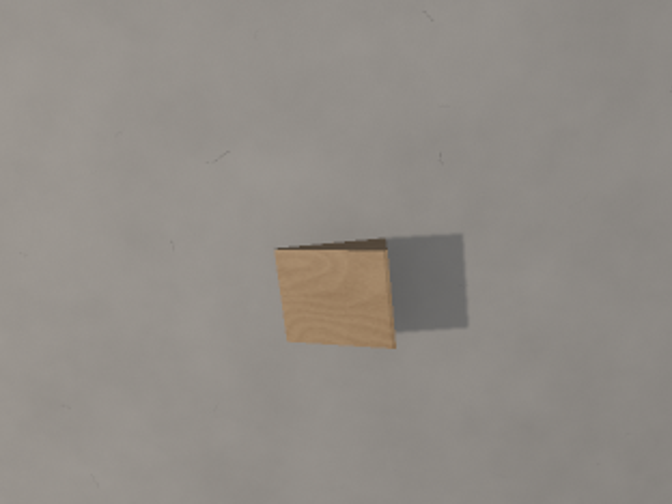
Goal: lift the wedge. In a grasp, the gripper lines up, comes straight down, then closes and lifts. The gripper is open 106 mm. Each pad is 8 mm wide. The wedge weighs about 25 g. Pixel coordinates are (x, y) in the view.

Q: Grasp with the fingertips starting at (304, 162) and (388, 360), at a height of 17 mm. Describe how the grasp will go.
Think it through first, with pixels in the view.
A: Way in: clear.
The fingers overlap it by 10 mm from their tips.
Width at the pads: 49 mm
Once gripped, the pads press on it about 10° from head-on.
Weight: about 25 g
Center of mass: (349, 293), 8 mm horizontally from the middle of where it's gripped
The pads can hold that.
Answer: It's held firmly, and lifts cleanly.
